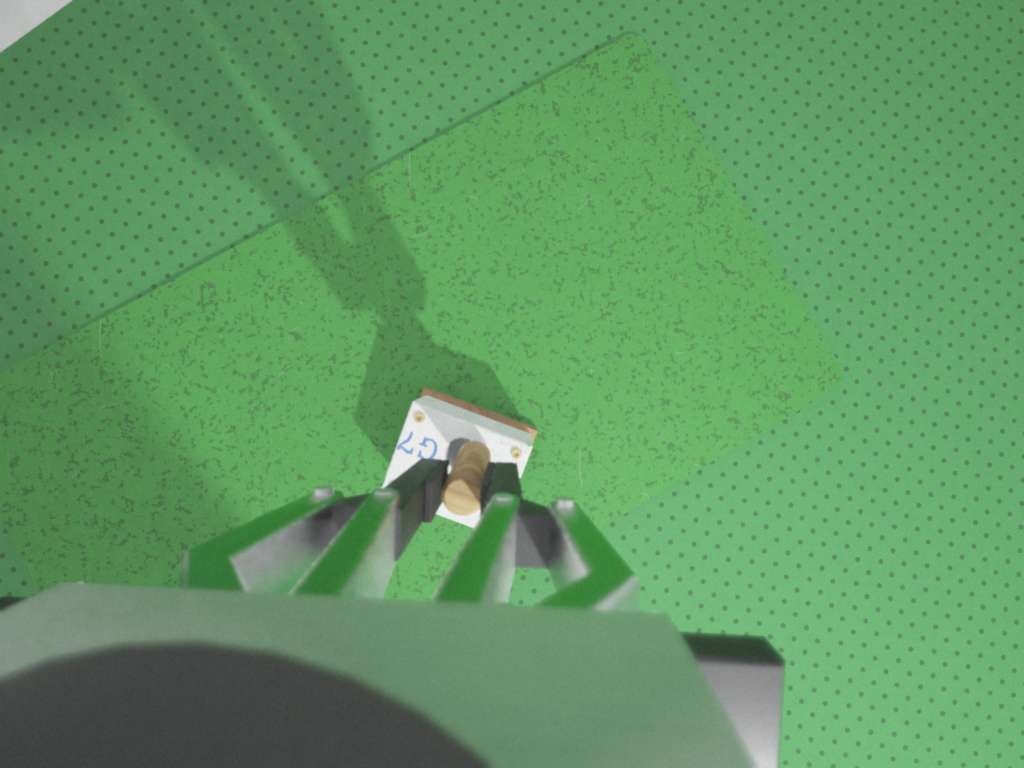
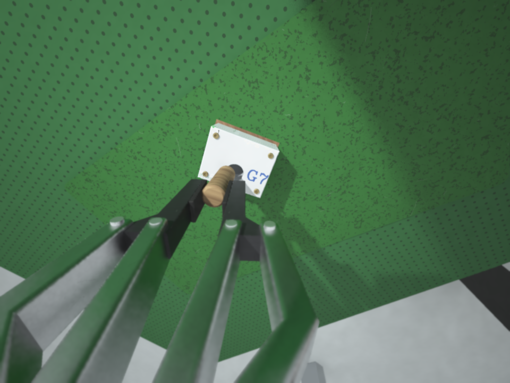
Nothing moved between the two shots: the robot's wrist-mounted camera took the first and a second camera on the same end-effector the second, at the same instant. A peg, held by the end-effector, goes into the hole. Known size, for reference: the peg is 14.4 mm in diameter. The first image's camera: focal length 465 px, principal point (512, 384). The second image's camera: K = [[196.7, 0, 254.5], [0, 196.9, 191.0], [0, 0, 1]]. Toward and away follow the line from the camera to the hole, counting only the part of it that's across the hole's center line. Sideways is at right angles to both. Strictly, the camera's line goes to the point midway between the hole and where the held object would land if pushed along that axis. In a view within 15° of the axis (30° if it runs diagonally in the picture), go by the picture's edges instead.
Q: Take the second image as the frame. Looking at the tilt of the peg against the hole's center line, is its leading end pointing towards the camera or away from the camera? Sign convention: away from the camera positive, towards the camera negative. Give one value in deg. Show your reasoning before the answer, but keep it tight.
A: Leading end at (226, 173)
50 mm back along its center line: (213, 196)
If it were straight, that would be at (215, 200)
The difference has a component of 2.6 px towards the camera
At about 1.52 px/mm, that's 2.6 / 1.52 = 1.7 mm
Its back end leans asin(1.7 / 50) = 2° that way, so its leading end points away from the camera
Final answer: 2
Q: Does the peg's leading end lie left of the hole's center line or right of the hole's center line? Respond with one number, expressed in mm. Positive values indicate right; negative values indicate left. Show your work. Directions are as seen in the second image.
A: Leading end at (226, 173), hole at (234, 172)
Gap along the axis ≈ 2.3 mm
Pushed straight in, it lands at (227, 172)
Its miss has a component of 7.2 px left
Scale that way ≈ 1.21 px/mm
Offset = 7.2 / 1.21 = 6.0 mm
Final answer: -6.0
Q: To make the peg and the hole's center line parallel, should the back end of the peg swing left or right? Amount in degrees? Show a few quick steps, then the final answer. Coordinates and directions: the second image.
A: Leading end at (226, 173)
50 mm back along its center line: (213, 196)
If it were straight, that would be at (215, 200)
The difference has a component of 2.6 px left
At about 1.73 px/mm, that's 2.6 / 1.73 = 1.5 mm
Its back end leans asin(1.5 / 50) = 2° that way, so its leading end points right
Final answer: right, 2 degrees
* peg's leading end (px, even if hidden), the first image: (474, 456)
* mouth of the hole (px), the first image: (461, 454)
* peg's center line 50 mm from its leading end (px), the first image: (462, 495)
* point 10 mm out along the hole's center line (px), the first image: (458, 459)
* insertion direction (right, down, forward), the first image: [0.01, -0.06, 1.00]
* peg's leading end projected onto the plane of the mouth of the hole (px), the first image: (475, 454)
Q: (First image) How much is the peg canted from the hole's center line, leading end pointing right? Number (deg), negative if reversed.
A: -1
